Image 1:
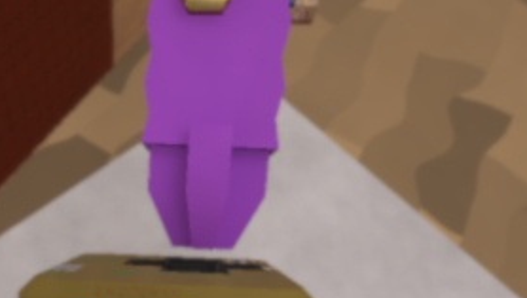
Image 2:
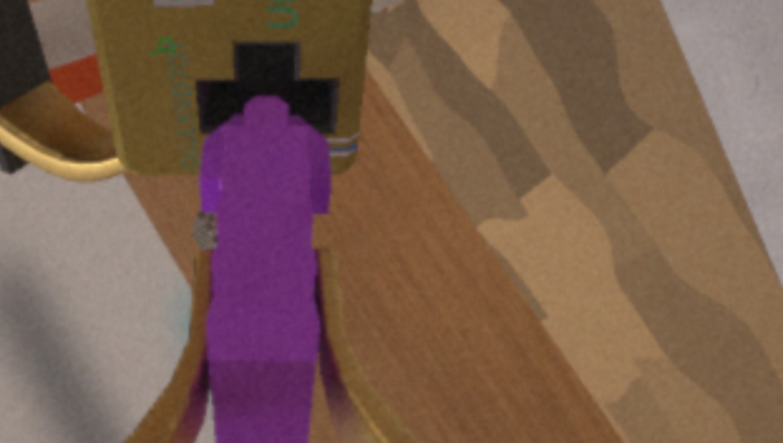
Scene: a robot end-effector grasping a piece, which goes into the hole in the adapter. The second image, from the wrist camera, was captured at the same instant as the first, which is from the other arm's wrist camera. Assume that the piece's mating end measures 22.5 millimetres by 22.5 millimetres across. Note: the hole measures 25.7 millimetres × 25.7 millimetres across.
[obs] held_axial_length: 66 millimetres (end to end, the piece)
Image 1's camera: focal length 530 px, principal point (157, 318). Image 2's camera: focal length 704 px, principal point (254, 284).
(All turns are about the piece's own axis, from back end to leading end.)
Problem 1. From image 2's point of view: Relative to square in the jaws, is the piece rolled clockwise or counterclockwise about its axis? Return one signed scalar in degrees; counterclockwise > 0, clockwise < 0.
0
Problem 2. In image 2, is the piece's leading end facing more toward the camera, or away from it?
Away
